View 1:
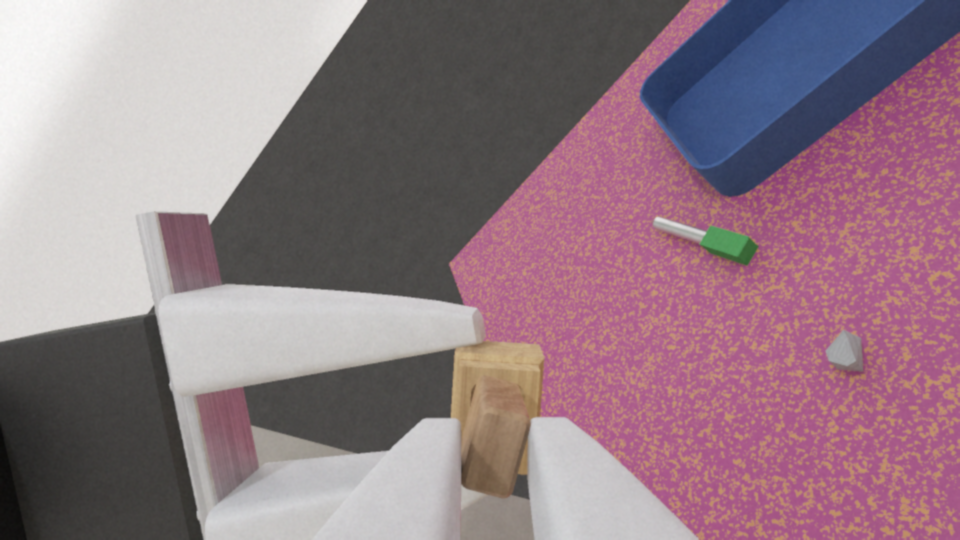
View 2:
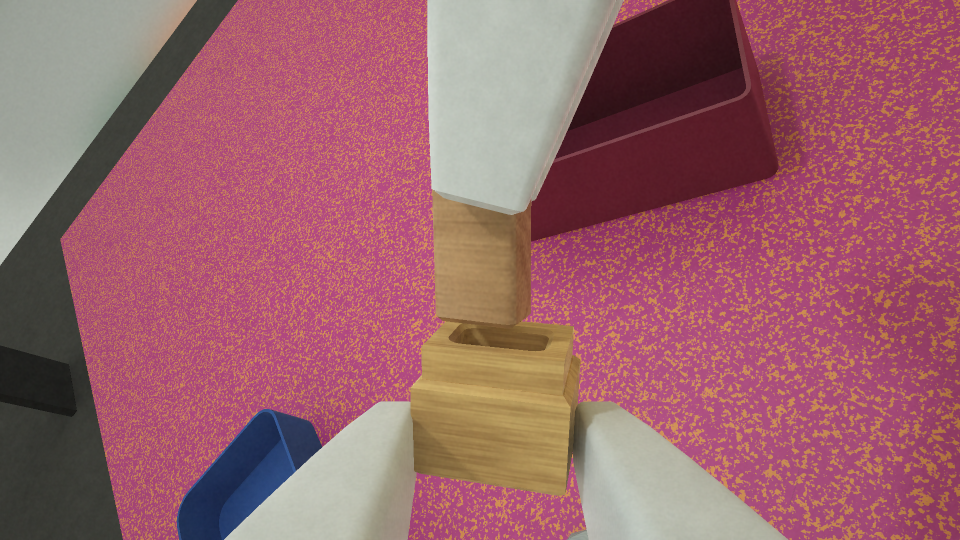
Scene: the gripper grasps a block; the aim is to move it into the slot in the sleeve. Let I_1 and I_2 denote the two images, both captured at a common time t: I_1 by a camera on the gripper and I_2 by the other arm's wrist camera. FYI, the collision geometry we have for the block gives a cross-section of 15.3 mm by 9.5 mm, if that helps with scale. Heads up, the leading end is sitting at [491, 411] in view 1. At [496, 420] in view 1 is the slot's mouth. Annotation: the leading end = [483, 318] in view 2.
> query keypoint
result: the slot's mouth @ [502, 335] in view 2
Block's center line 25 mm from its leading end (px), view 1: [495, 451]
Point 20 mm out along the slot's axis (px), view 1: [496, 456]
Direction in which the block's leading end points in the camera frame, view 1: [-0.01, -0.04, 1.00]
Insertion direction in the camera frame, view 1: [0.02, -0.08, 1.00]
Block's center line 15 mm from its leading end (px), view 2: [482, 234]
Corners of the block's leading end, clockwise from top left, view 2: [439, 320], [459, 310], [527, 317], [510, 329]
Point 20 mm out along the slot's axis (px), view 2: [505, 224]
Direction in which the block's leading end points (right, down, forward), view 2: [0.01, 0.98, 0.19]
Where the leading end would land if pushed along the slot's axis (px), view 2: [483, 336]
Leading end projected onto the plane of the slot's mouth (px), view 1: [491, 406]
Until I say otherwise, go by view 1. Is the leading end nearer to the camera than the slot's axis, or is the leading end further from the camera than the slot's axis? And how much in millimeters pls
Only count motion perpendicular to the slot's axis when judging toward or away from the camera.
Nearer, 3.3 mm
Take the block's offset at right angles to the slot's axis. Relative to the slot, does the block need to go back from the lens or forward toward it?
Back from the lens, 3.3 mm.
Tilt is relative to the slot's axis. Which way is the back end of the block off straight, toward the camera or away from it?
Toward the camera, by 2°.
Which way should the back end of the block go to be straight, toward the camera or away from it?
Away from the camera, by 2°.
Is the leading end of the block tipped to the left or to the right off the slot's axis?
Left
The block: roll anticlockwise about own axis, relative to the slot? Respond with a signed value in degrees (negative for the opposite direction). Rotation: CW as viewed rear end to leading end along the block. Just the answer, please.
-12
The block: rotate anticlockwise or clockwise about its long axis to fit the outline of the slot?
Anticlockwise
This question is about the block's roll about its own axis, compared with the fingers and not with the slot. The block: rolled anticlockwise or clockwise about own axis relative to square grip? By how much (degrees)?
Clockwise, 16°
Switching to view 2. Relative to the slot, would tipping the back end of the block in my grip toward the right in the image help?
Yes
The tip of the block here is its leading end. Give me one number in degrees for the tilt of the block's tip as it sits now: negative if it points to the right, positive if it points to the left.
-2°
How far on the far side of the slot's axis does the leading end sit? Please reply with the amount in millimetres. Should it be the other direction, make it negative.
-0.7
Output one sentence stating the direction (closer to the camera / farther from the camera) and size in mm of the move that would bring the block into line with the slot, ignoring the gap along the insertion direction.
Move it 0.7 mm farther from the camera.
